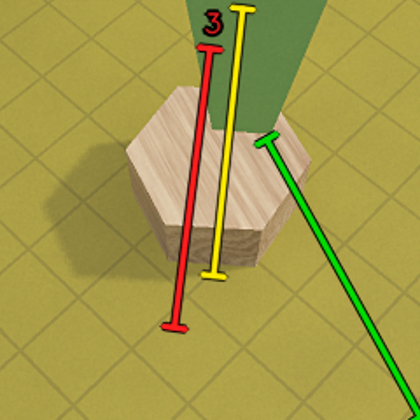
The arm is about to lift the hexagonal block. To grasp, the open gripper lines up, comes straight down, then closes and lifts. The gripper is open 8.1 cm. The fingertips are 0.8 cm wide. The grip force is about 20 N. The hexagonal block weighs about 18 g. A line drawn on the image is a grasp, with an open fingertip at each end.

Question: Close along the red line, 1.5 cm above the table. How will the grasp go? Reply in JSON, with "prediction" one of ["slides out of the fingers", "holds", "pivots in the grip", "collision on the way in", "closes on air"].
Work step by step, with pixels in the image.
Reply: Open fingertips: [174, 327] and [210, 48]
Way in: clear.
The fingers overlap it by 0.7 cm from their tips.
Width at the pads: 3.9 cm
Once gripped, the pads press on it head-on.
Weight: about 18 g
Center of mass: [216, 177], 0.6 cm horizontally from the middle of where it's gripped
The pads can hold that.
Answer: {"prediction": "holds"}
